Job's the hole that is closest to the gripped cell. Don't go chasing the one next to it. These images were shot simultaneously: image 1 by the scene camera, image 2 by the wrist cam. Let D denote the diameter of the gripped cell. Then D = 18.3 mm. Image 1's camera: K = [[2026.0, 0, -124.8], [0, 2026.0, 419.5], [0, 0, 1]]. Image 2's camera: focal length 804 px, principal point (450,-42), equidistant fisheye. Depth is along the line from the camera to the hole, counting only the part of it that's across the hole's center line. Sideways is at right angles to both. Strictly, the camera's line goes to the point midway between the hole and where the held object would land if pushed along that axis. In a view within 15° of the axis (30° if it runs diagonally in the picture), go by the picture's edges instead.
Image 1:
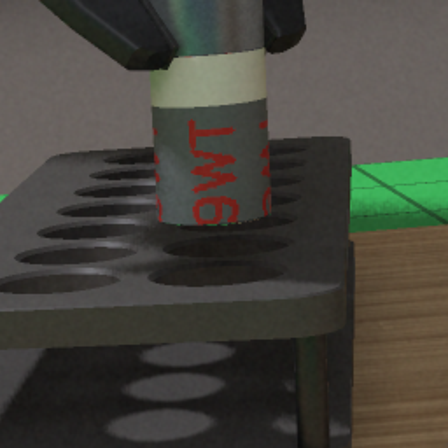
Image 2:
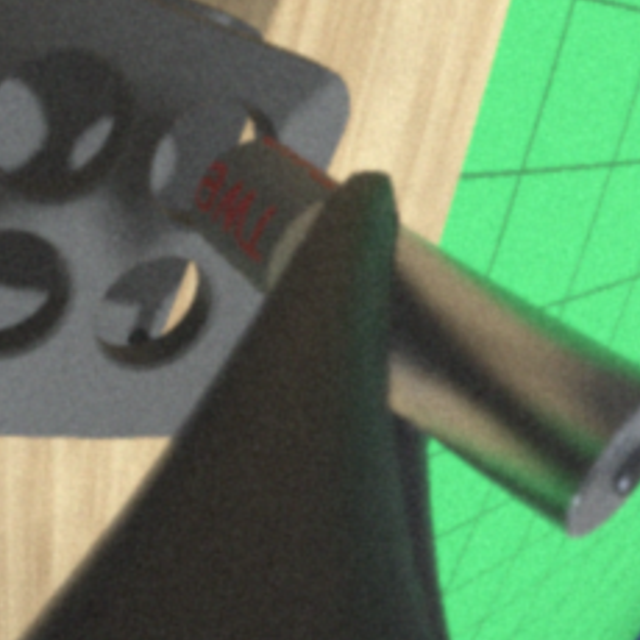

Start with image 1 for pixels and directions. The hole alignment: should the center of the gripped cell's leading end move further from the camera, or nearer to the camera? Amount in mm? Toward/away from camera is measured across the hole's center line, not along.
0.0 mm
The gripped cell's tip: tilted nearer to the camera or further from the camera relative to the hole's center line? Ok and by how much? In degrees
0 deg
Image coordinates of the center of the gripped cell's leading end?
(214,217)
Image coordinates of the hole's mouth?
(217,273)
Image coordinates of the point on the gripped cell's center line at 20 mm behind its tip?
(208,93)
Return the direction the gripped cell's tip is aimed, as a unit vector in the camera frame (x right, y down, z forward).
[0.09, 0.97, 0.24]
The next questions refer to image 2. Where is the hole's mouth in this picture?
(216,168)
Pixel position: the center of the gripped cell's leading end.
(248,195)
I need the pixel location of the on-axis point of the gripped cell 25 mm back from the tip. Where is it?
(358,282)
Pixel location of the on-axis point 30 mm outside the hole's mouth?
(337,266)
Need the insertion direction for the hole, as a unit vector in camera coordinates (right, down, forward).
[-0.70, -0.22, 0.67]
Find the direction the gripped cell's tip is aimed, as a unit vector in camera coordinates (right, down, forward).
[-0.70, -0.22, 0.68]
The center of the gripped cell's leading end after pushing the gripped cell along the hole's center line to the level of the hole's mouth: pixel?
(216,168)
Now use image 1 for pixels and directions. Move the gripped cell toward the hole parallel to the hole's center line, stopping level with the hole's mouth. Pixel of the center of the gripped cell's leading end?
(217,273)
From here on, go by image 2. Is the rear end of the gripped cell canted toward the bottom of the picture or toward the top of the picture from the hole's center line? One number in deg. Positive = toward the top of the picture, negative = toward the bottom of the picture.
0
